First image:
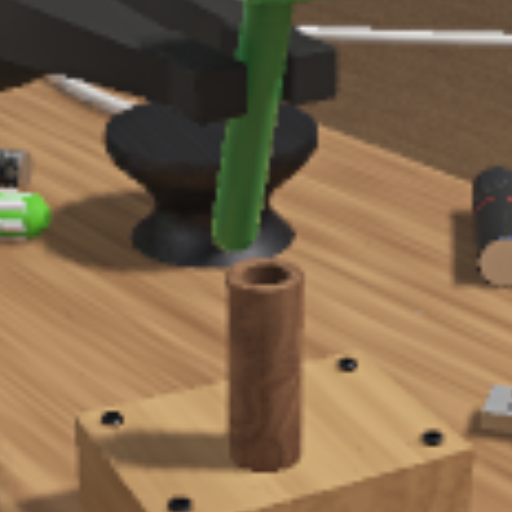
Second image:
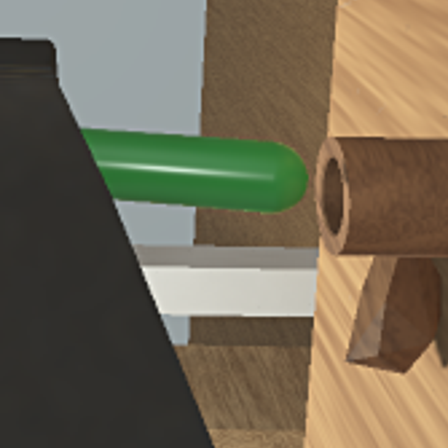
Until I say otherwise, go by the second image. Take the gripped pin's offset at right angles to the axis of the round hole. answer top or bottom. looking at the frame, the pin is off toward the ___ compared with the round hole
top

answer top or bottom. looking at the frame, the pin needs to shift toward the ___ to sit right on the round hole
bottom

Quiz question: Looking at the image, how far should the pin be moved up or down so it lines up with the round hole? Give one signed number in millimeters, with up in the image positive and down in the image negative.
-2 mm

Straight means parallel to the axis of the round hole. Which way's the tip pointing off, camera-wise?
Toward the camera.

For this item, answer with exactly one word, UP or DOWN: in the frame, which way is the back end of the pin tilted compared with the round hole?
UP

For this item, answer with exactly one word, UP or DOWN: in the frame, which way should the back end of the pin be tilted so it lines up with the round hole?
DOWN

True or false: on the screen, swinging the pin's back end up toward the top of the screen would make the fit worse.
True

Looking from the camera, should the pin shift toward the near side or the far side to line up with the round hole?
Far side

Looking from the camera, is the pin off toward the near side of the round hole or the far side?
Near side
